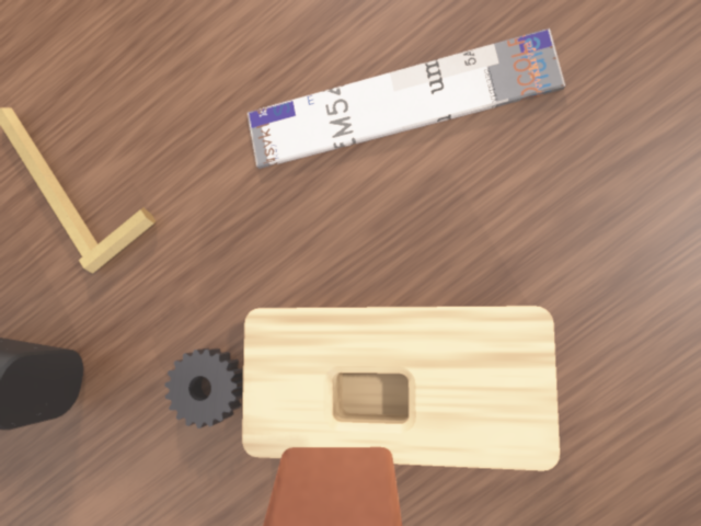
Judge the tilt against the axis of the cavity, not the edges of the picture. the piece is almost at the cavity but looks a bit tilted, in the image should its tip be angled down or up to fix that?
its tip should be angled down.
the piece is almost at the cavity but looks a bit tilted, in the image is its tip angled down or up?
its tip is angled up.
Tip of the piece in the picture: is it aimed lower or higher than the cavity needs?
higher
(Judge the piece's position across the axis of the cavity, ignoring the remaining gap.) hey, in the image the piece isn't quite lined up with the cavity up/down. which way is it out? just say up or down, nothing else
down
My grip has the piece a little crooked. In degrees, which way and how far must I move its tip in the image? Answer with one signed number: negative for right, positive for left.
-10°
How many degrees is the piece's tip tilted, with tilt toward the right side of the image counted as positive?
-10°
